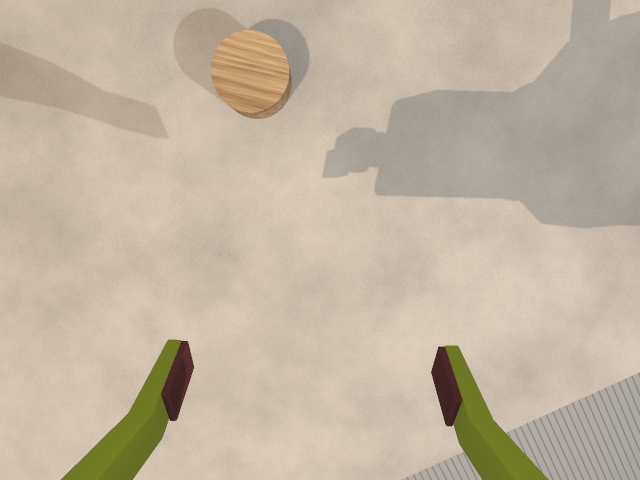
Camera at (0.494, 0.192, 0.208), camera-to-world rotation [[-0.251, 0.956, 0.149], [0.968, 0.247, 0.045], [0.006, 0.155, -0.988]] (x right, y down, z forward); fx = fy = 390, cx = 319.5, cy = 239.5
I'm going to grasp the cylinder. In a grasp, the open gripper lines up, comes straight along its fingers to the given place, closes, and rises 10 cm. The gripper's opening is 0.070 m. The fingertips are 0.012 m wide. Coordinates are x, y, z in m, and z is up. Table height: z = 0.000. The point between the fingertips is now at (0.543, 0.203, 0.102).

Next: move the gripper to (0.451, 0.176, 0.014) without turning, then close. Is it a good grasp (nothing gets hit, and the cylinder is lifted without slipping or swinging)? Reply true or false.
false

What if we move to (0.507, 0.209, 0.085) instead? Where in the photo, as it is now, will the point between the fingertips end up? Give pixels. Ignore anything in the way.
(358, 233)

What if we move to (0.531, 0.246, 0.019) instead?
(403, 278)

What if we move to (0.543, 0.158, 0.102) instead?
(160, 319)

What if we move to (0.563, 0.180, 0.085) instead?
(232, 368)

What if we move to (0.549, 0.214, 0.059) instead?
(337, 327)

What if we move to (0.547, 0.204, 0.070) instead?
(314, 326)

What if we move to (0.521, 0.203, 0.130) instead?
(338, 319)
